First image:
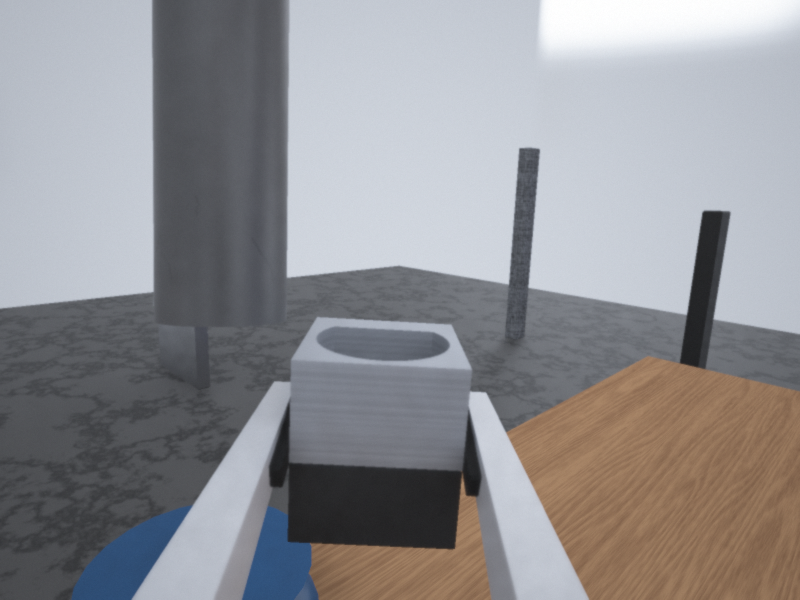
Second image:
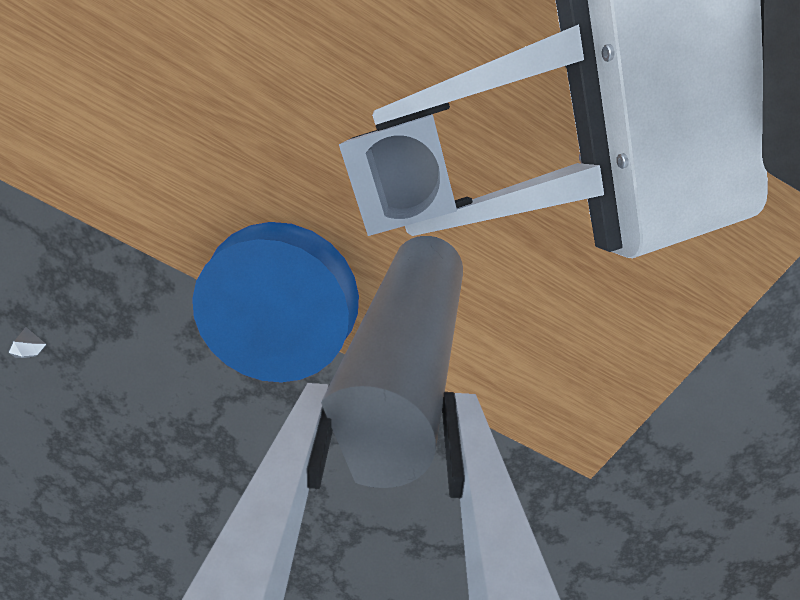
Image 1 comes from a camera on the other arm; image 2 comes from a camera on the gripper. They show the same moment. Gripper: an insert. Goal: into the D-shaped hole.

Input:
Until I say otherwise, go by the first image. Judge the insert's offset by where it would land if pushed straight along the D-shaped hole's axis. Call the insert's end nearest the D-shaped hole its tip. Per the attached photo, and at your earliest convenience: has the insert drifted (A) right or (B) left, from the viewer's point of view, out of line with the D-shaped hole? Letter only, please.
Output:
B
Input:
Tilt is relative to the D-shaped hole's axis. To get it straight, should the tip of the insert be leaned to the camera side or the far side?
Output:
Lean it 9° to the far side.
